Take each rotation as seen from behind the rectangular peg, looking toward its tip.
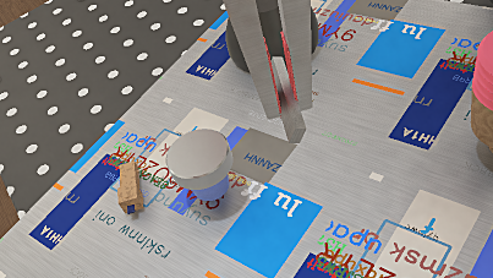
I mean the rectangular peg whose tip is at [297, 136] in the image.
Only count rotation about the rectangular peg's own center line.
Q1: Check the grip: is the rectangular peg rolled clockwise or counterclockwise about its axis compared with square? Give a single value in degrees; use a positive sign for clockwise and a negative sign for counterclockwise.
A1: -25
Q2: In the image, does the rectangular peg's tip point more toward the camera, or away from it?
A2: toward
